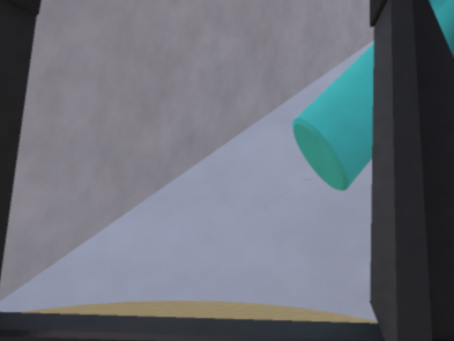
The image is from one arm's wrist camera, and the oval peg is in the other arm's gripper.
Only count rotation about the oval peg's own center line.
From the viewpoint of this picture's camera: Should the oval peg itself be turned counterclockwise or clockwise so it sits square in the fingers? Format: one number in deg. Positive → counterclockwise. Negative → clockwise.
24
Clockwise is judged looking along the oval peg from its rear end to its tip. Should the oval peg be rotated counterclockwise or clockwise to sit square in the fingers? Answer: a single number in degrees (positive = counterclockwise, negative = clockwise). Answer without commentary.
-24
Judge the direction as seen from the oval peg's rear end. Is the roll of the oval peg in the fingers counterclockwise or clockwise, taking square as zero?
Counterclockwise
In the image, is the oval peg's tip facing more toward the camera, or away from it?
Toward
